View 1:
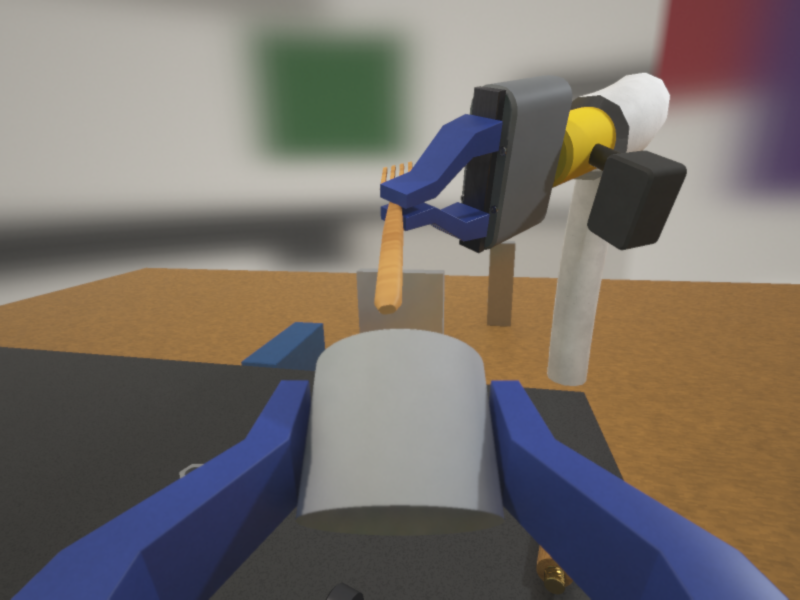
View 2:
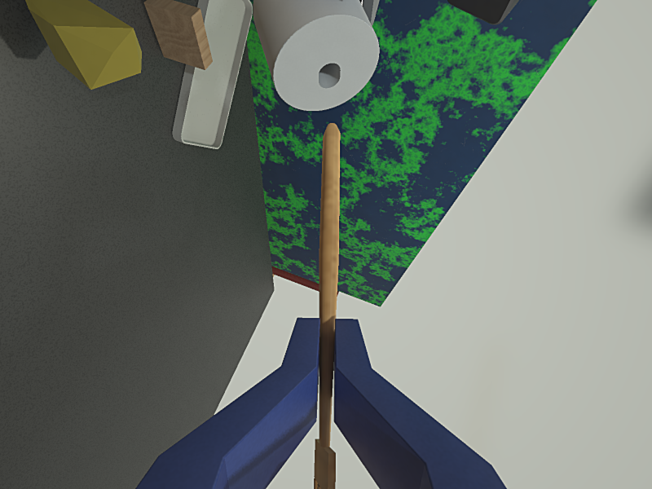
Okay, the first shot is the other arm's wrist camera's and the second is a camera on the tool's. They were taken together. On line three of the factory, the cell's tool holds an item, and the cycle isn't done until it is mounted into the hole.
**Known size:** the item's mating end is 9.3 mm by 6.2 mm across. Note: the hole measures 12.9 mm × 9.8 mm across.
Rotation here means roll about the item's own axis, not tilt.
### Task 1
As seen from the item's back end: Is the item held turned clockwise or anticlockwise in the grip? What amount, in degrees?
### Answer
Clockwise, 13°

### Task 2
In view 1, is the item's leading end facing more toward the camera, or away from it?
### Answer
Toward
